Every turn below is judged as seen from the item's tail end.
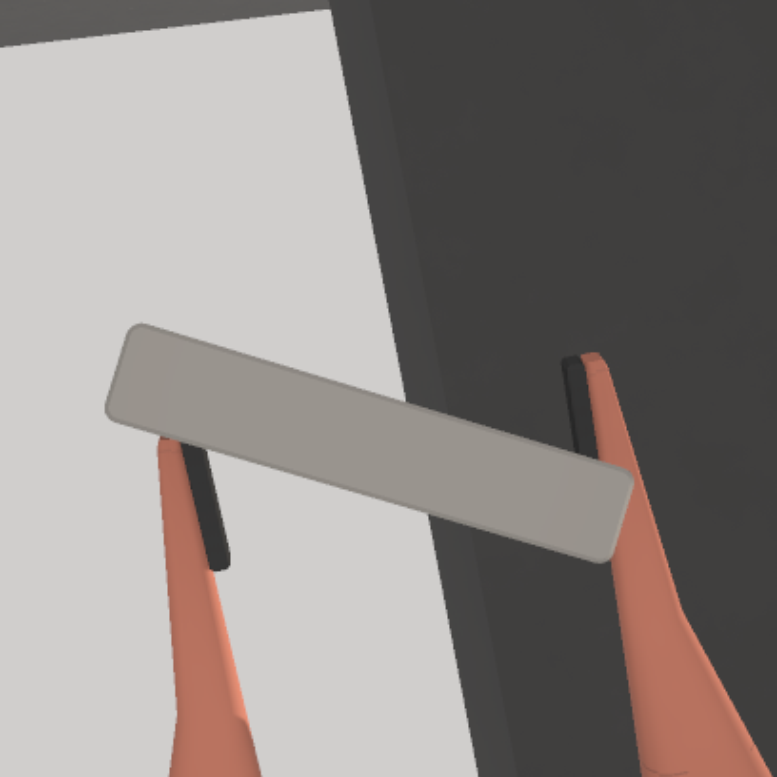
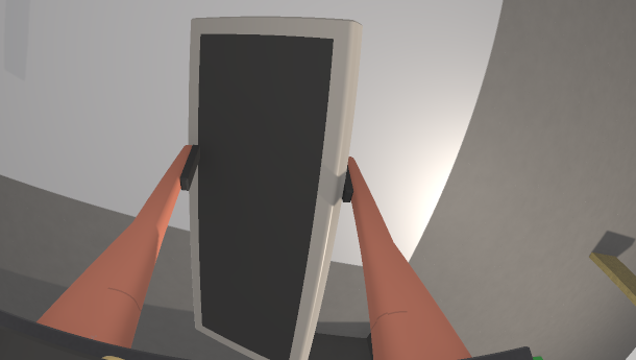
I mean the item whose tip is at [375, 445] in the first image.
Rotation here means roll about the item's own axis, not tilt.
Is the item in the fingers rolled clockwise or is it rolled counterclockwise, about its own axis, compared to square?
counterclockwise
